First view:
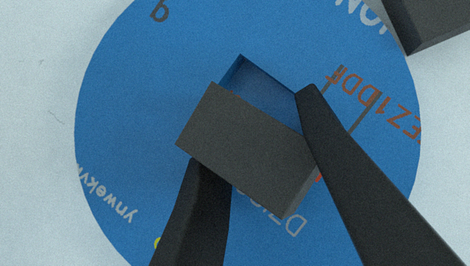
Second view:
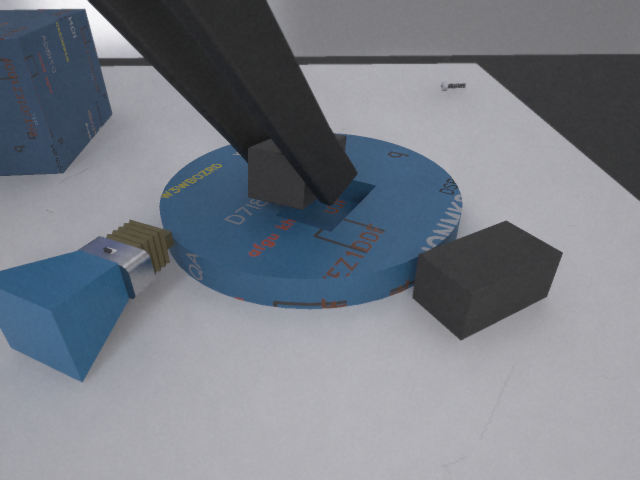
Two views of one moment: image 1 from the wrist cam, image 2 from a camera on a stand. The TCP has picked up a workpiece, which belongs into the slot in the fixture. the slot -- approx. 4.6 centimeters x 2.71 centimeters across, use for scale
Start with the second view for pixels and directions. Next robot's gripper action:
Tilt the workpiece's rear end 3.8° to the left and 8.1° toward the viewer, pivoting on its leading end. Roll it 5.6° clockwise, as seen from its rear end. Move the workpiece 1.3 cm to the right and 0.1 cm away from the viewer. Then slide it straight in.

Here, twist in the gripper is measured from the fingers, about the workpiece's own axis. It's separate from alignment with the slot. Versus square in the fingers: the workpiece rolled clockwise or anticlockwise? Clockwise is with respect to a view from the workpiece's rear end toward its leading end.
anticlockwise
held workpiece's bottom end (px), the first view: (262, 150)
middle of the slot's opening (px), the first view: (265, 115)
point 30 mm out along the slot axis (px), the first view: (253, 109)
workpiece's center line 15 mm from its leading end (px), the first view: (250, 147)
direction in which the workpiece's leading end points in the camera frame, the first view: [0.33, 0.10, 0.94]
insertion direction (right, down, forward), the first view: [0.21, 0.02, 0.98]
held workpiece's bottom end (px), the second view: (298, 188)
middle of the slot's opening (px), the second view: (328, 199)
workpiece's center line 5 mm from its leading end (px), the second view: (299, 177)
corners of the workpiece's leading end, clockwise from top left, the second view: (248, 197), (295, 170), (342, 180), (303, 210)
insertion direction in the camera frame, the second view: [0.01, 0.83, 0.56]
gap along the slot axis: 0.6 cm
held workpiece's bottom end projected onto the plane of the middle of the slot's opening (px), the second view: (298, 201)
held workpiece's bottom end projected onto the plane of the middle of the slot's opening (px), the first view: (264, 150)
